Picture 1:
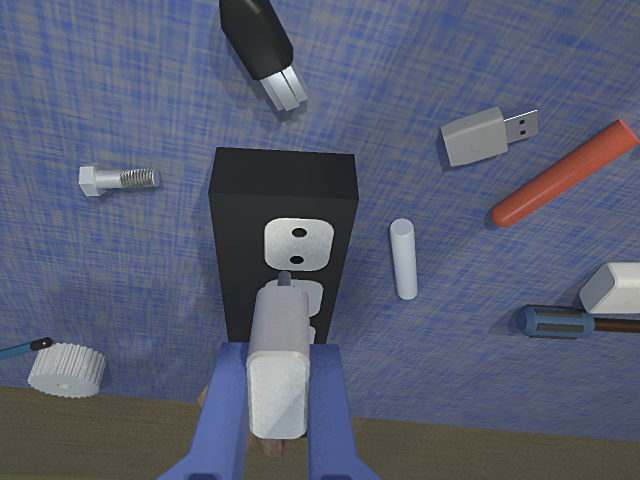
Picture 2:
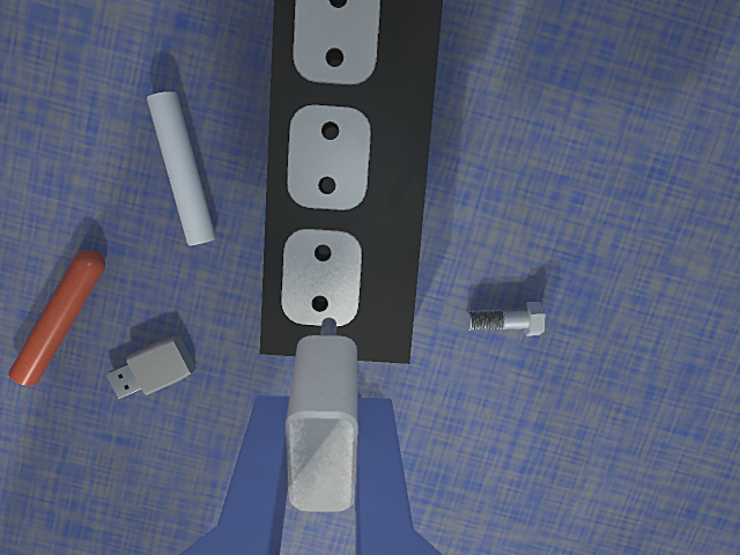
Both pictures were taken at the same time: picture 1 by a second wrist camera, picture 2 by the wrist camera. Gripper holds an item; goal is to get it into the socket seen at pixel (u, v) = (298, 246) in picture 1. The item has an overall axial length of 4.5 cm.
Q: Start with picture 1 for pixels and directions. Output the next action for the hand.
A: Tilt the item's rear end 20.5° farther from the camera, pivoting on its tip. Turn it 2.3° clockwise, as seen from its rear end. Move the item 5 mm right and 15 mm farther from the camera. Then slide it straight in.
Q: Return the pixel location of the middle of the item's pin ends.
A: (284, 296)
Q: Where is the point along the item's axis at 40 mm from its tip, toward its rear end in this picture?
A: (279, 385)
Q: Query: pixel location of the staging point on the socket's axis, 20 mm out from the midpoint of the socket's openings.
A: (297, 286)
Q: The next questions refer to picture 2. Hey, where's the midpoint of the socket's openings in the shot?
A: (321, 278)
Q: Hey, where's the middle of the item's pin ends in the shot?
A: (329, 347)
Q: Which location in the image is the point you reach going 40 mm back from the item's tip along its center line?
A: (322, 450)
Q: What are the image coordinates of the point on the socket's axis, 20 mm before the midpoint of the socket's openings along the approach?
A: (317, 289)
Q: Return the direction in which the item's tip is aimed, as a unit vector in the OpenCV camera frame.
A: [0.00, -0.51, 0.86]
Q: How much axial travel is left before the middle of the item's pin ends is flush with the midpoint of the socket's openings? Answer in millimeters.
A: 34 mm
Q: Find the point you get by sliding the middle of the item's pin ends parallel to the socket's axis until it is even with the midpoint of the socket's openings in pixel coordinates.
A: (333, 319)
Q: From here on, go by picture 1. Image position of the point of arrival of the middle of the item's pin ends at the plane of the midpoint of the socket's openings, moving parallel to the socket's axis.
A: (286, 223)
